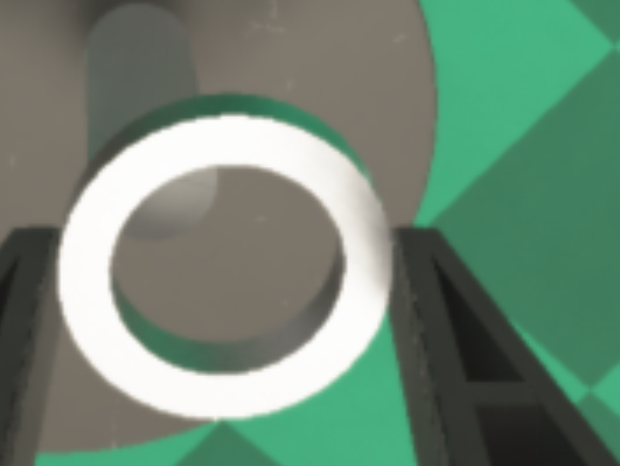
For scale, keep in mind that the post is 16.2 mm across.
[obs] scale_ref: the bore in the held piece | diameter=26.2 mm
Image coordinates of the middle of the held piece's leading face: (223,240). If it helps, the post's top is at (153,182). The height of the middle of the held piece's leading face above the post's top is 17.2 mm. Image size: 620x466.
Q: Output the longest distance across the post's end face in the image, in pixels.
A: 129

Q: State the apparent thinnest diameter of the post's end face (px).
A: 115

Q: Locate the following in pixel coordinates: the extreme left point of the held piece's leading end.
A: (64,267)

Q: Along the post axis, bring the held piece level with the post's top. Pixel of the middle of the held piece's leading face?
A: (208,165)

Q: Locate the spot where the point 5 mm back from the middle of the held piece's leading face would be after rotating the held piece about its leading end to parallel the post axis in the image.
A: (229,265)

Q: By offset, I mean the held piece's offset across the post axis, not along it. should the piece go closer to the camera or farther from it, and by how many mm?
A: farther from the camera, 0.9 mm

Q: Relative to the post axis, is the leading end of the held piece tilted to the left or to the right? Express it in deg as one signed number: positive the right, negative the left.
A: +3

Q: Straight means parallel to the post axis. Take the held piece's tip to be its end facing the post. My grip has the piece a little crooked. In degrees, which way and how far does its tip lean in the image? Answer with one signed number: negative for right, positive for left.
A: -3°

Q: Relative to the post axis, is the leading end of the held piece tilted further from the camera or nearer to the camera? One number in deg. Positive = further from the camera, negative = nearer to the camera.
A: +1

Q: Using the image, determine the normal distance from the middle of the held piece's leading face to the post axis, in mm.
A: 7.1
